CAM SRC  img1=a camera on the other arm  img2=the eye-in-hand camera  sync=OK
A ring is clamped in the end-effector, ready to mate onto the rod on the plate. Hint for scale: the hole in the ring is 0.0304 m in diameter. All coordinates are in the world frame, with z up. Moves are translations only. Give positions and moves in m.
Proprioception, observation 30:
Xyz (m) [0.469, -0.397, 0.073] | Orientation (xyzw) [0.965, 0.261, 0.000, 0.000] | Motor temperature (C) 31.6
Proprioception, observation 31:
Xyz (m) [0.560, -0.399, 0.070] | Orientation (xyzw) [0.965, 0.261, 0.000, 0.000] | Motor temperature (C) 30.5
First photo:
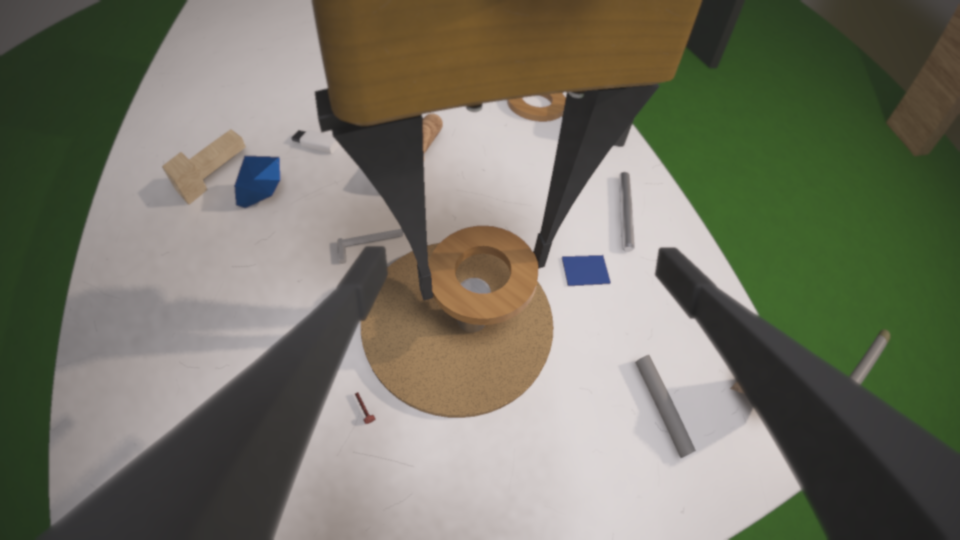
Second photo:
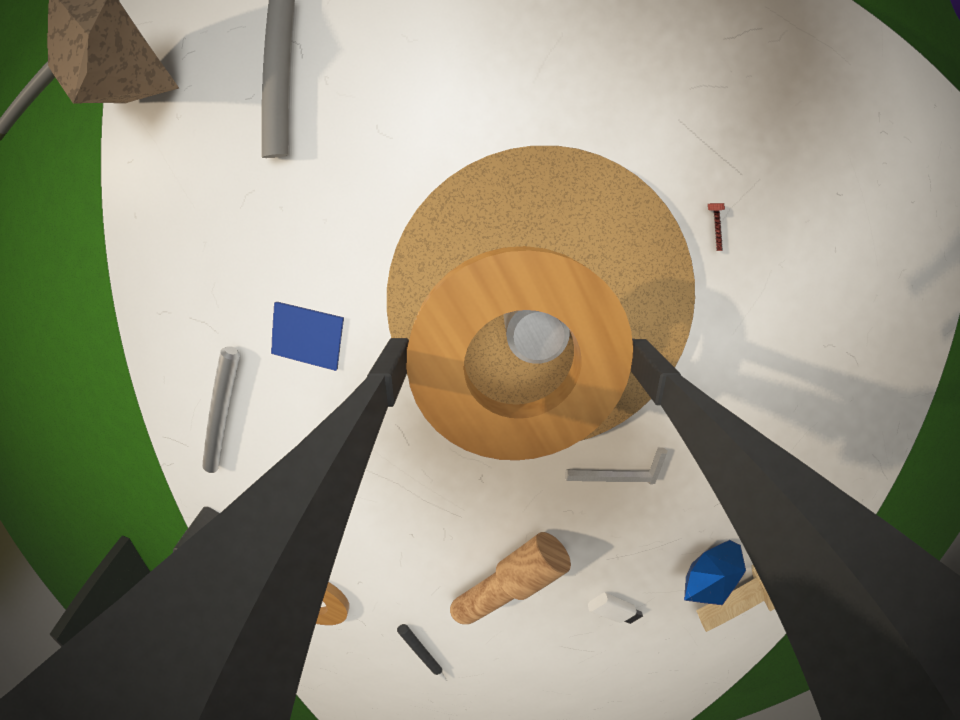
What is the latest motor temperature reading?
30.5 C
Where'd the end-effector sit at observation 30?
[0.469, -0.397, 0.073]
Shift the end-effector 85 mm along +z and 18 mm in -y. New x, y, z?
[0.560, -0.417, 0.155]
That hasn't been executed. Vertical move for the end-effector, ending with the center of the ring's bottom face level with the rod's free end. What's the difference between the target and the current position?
[0.000, 0.000, -0.006]
